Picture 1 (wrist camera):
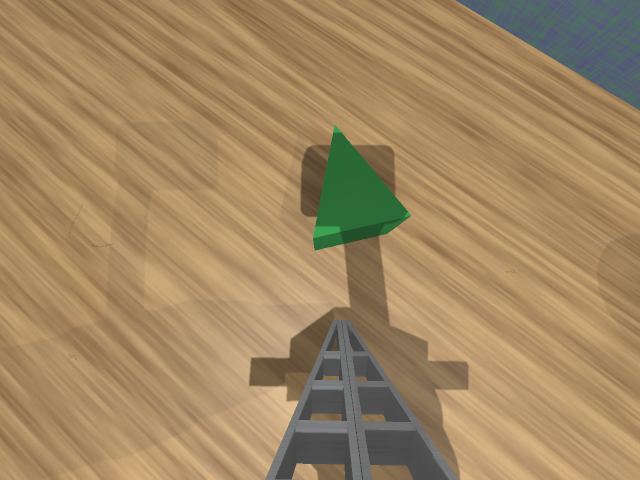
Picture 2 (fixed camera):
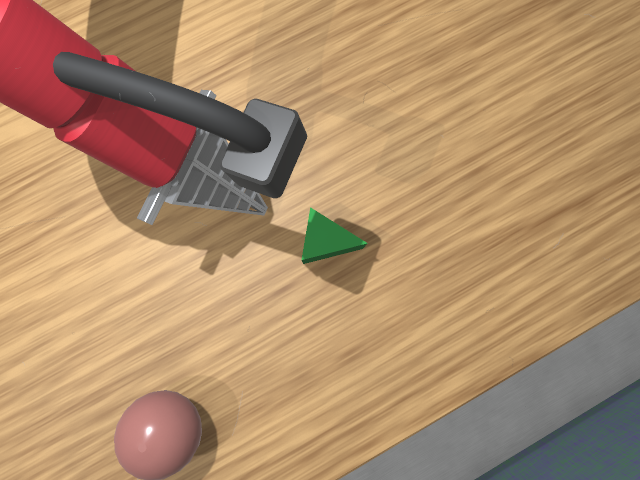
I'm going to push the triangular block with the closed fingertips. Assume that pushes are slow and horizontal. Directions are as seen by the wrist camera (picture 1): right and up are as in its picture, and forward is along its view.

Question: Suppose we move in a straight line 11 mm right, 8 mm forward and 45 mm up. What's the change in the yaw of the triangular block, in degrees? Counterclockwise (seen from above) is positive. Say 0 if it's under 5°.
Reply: 9
